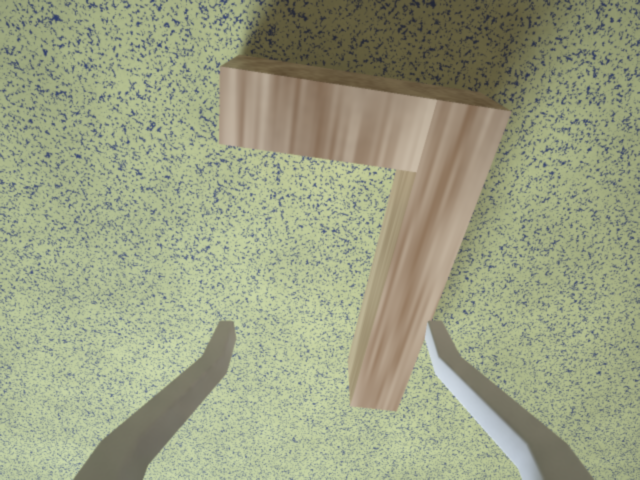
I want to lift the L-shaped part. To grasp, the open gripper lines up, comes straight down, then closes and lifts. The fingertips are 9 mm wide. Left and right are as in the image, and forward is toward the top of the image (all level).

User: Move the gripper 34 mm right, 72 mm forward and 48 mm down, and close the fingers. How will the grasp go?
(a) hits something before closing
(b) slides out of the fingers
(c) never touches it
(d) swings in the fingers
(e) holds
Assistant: a

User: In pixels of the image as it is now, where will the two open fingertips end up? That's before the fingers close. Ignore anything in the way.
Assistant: (333, 90) and (520, 87)

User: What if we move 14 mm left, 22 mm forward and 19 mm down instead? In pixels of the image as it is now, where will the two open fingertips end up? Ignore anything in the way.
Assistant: (201, 248) and (385, 247)

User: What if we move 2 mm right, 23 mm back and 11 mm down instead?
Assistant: (252, 352) and (418, 352)
